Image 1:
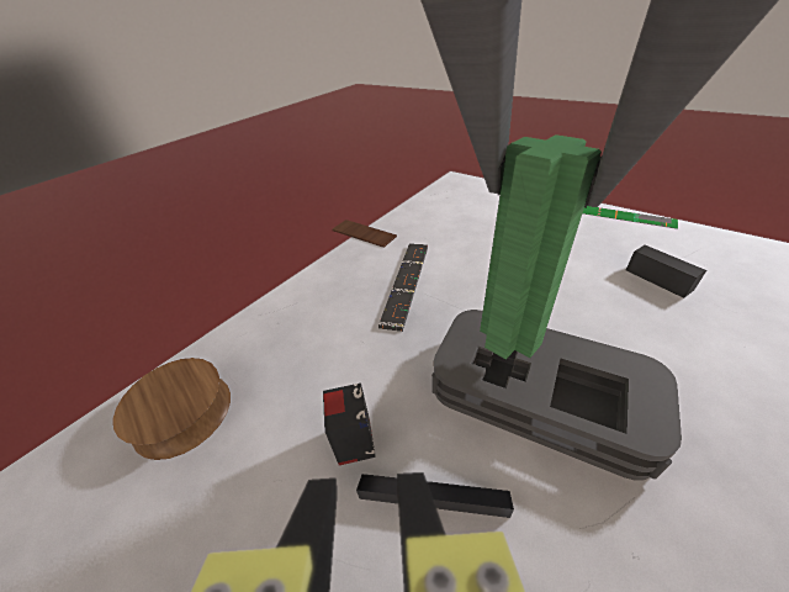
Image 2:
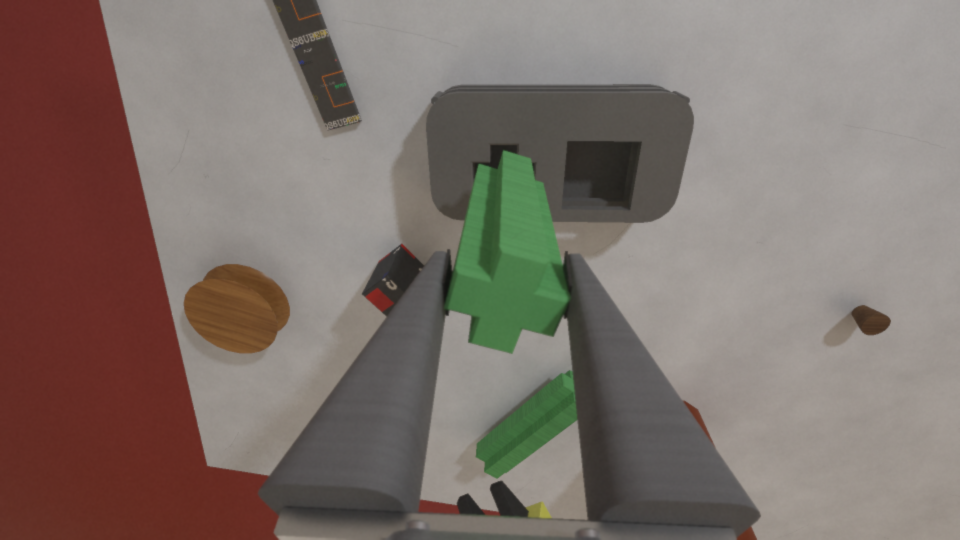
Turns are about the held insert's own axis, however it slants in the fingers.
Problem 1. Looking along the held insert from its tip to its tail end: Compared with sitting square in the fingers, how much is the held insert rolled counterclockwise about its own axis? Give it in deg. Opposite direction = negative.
16
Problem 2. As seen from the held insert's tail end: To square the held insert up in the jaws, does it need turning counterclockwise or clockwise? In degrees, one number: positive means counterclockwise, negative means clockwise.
16
